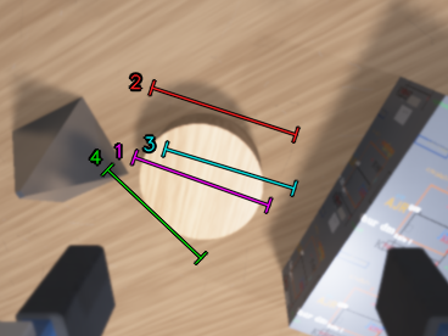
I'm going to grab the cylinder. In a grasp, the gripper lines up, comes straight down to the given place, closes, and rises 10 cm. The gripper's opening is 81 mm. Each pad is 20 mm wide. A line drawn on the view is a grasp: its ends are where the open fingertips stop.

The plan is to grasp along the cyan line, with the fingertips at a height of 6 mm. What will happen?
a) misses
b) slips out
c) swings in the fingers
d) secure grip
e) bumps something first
e
